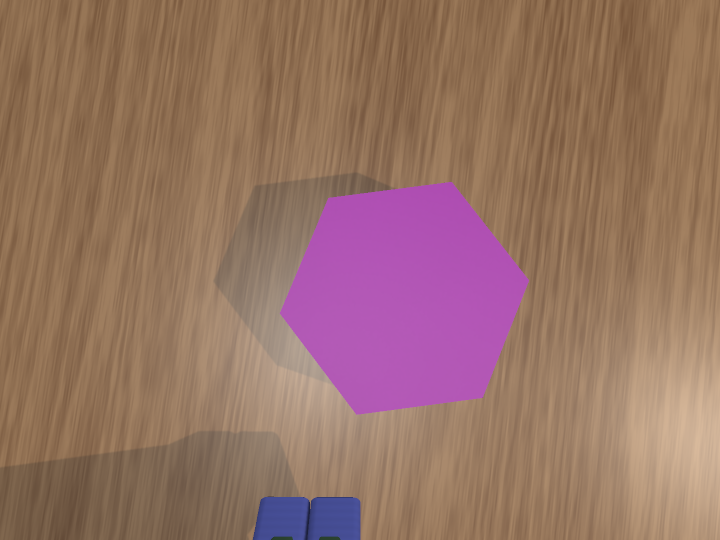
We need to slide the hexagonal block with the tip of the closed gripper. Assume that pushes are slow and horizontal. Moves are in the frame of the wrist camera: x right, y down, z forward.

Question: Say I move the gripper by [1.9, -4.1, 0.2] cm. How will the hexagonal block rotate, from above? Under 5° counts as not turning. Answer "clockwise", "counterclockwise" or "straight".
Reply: straight

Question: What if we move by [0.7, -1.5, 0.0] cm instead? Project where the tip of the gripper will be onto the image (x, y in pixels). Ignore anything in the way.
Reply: [342, 457]
